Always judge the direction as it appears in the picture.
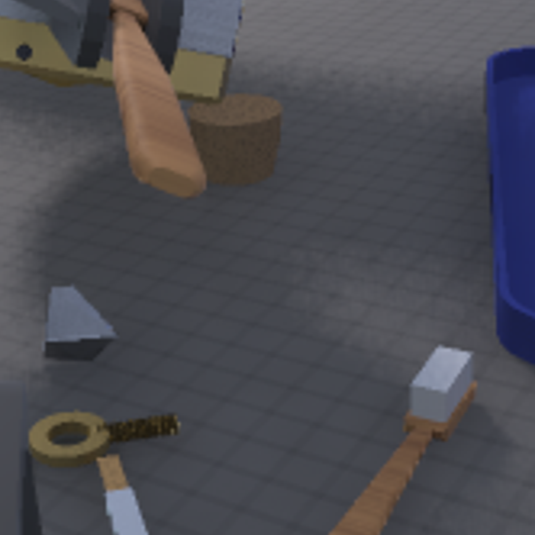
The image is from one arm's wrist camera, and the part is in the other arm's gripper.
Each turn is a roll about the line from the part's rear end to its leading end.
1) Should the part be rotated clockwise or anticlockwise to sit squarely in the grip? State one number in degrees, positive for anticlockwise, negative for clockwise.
12
